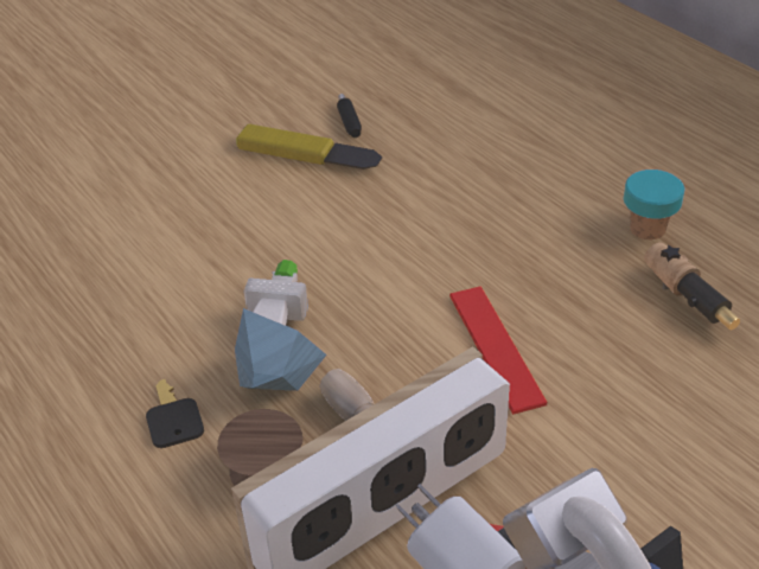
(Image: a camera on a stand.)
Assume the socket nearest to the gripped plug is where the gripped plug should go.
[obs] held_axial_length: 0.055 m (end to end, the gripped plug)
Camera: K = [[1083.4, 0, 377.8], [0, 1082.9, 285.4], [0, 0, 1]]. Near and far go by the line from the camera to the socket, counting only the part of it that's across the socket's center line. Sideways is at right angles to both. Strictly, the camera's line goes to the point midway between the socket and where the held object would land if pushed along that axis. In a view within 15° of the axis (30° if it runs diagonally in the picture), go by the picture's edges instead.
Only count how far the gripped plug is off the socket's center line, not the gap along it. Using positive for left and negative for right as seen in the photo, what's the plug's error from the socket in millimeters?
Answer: +2.3 mm
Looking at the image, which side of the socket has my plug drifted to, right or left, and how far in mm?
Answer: Left, 2.3 mm
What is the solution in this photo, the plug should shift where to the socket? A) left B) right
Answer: B
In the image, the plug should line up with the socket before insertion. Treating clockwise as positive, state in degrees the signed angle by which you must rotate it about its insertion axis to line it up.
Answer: +19°
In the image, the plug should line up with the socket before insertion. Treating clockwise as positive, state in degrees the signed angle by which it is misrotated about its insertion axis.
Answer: -19°
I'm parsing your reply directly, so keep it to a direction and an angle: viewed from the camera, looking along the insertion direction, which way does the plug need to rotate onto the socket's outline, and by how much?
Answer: clockwise 19°
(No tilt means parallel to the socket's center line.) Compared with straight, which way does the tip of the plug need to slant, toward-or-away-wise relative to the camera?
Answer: Away from the camera
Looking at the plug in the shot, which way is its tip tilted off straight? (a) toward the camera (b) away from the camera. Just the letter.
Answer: a
